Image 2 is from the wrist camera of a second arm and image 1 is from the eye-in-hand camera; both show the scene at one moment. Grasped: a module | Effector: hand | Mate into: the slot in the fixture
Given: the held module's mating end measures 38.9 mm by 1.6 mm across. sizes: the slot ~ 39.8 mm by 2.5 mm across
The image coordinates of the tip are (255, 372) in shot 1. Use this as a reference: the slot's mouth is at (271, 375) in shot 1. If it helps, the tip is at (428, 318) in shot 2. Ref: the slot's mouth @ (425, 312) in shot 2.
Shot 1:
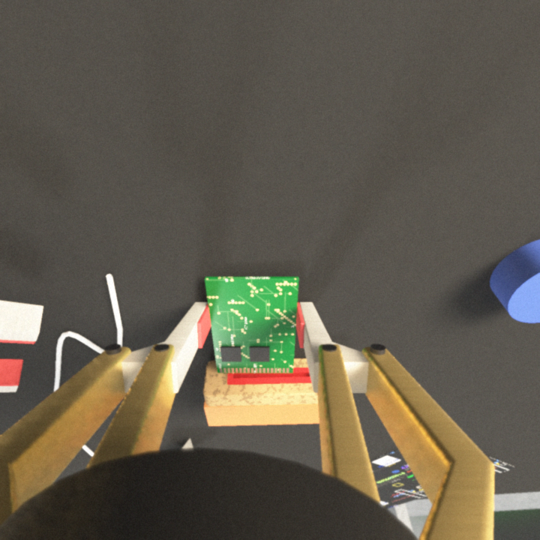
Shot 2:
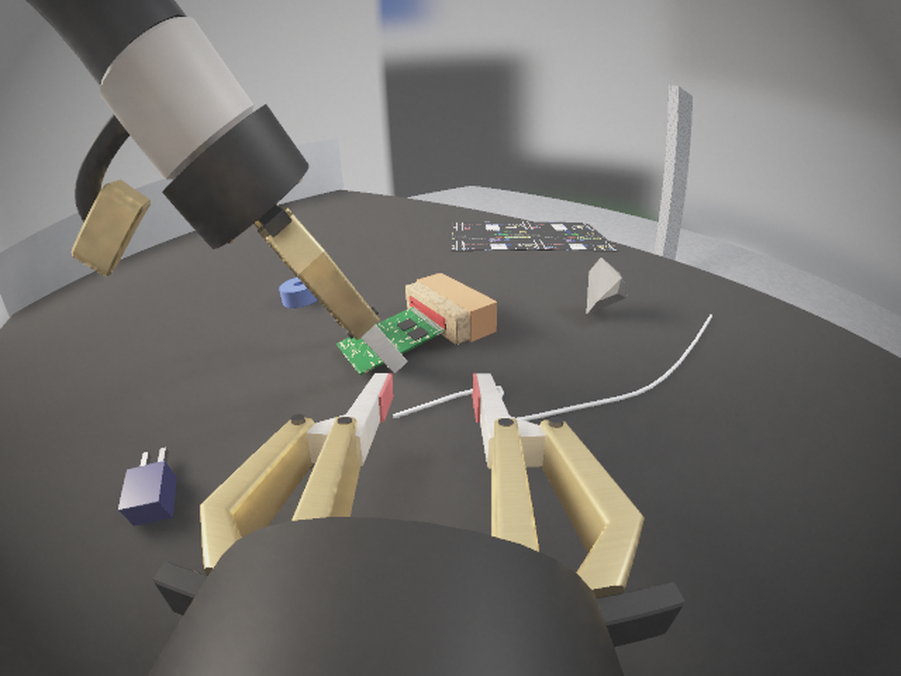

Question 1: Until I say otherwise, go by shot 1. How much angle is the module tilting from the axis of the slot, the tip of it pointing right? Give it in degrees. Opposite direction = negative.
0
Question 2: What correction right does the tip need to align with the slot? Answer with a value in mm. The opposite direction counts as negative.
8
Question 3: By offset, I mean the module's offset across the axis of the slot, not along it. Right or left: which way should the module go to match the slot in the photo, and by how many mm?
Right, 8 mm
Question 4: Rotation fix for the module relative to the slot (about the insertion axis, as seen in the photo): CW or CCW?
CCW
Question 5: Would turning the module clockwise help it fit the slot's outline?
No.
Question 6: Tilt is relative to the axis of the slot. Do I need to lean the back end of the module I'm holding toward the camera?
Yes.
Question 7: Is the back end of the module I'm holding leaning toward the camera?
No.
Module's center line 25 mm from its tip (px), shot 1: (254, 337)
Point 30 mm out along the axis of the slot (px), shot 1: (272, 340)
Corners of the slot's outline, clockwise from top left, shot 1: (233, 373), (309, 372), (310, 376), (233, 378)
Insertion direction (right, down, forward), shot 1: [0.00, 0.75, 0.66]
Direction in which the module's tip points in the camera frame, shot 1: [0.00, 0.82, 0.57]
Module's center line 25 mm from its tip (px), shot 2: (396, 334)
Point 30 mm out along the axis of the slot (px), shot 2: (386, 325)
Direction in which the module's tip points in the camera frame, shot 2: [0.81, -0.43, 0.40]
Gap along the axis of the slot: 3 mm
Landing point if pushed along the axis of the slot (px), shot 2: (432, 316)
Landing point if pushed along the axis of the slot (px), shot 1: (255, 375)
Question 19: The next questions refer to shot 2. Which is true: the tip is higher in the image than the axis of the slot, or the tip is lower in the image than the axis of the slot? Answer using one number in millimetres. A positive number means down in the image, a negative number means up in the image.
5
